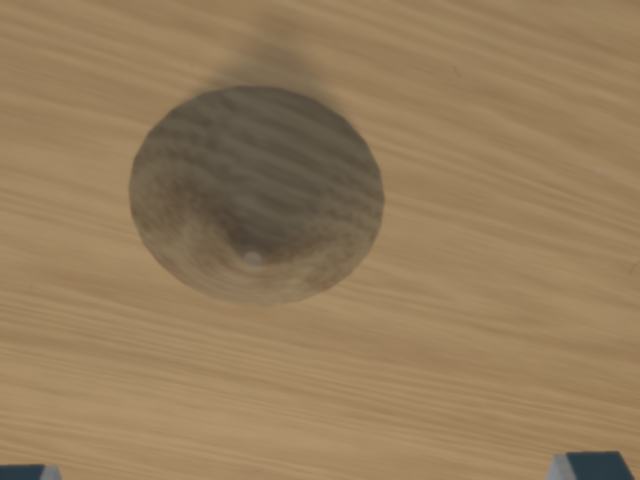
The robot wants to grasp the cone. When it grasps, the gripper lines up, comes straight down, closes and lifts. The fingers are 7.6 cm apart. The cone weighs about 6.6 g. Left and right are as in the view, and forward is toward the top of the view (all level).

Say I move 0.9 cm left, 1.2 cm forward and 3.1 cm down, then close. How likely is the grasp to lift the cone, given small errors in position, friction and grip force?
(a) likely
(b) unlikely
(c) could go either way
b

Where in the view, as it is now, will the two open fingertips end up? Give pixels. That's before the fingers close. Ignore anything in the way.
(55, 298) and (457, 291)
